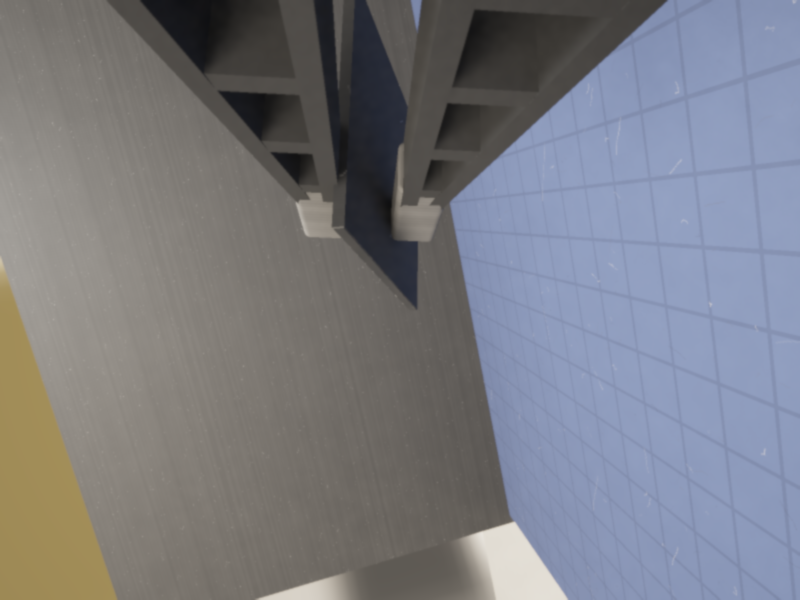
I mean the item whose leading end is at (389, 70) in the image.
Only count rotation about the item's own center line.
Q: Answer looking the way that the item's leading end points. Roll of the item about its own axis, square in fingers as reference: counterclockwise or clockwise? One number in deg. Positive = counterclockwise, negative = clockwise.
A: 18
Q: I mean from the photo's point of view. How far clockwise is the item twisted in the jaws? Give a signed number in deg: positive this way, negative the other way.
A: -18
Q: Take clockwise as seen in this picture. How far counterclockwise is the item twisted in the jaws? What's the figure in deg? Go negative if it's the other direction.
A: 18
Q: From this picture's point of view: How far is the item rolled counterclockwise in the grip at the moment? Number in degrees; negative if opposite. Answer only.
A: 18
